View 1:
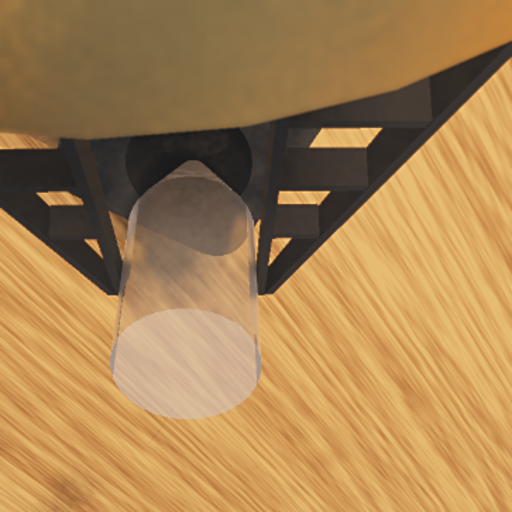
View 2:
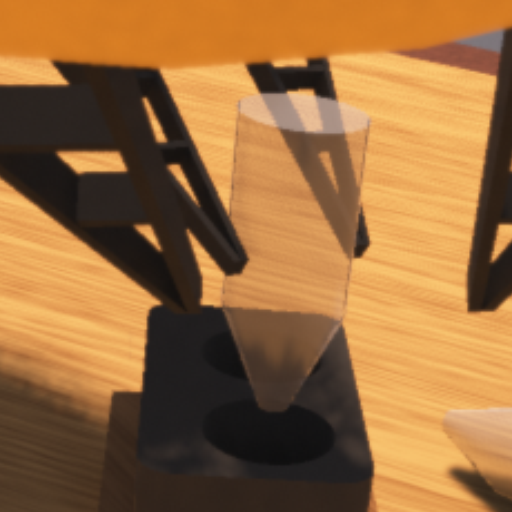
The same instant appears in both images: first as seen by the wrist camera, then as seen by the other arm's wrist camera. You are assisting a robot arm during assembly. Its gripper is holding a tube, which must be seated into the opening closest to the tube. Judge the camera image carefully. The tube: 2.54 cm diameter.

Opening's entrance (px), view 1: [189, 164]
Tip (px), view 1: [193, 173]
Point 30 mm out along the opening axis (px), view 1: [185, 241]
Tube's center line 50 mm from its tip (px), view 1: [187, 318]
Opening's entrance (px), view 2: [268, 430]
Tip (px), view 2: [273, 404]
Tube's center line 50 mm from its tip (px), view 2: [297, 177]
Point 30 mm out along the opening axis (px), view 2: [282, 301]
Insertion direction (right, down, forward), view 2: [-0.13, 0.87, 0.48]
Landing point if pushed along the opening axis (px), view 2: [270, 427]
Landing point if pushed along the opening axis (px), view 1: [193, 160]

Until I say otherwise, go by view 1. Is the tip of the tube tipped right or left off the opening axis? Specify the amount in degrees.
0°

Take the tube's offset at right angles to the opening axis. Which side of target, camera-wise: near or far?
Near.

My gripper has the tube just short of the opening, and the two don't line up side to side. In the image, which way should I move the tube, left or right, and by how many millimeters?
Left, 1 mm

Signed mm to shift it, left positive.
1 mm
